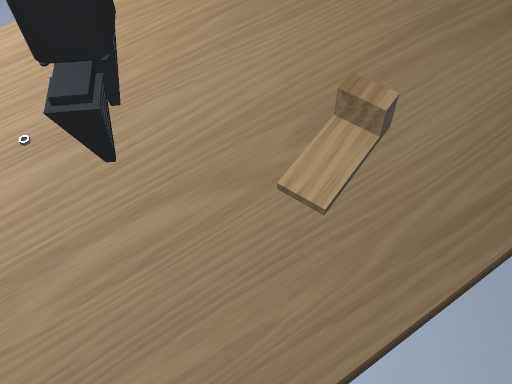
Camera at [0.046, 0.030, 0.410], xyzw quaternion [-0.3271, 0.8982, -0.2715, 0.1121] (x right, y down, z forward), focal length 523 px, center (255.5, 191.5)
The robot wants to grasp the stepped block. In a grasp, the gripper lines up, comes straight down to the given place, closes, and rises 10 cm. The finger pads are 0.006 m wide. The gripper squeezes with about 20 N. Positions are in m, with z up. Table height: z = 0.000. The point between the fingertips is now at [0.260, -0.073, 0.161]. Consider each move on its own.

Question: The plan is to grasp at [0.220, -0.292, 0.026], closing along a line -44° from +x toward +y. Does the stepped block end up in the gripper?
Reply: No

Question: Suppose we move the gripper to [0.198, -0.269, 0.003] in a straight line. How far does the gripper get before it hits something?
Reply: About 0.248 m

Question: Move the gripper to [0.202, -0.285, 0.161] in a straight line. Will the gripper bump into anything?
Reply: No.
